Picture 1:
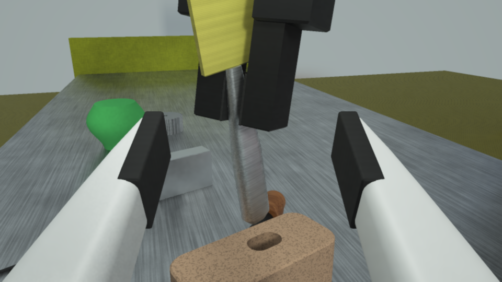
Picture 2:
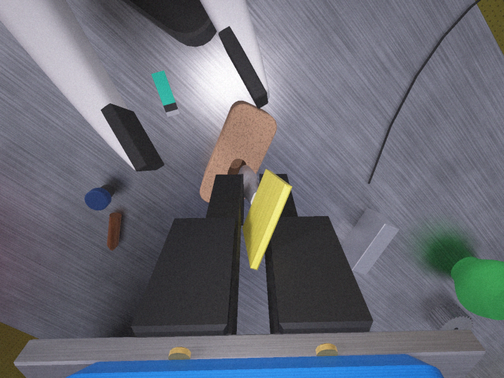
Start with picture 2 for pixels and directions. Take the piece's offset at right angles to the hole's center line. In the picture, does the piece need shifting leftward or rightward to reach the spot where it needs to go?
It needs shifting leftward.

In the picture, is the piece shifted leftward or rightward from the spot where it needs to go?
It's shifted rightward.

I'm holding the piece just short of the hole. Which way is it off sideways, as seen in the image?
Right.

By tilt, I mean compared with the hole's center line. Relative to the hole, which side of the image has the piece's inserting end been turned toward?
Left

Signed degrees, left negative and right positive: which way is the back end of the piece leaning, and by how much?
+3°

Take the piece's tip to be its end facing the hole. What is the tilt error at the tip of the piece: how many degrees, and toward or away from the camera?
11° away from the camera

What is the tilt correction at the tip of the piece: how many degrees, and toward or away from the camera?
11° toward the camera

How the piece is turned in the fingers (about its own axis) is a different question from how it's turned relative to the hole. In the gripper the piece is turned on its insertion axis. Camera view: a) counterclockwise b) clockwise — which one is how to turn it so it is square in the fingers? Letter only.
a

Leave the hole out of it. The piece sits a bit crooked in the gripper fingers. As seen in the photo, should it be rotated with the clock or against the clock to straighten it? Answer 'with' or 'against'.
against
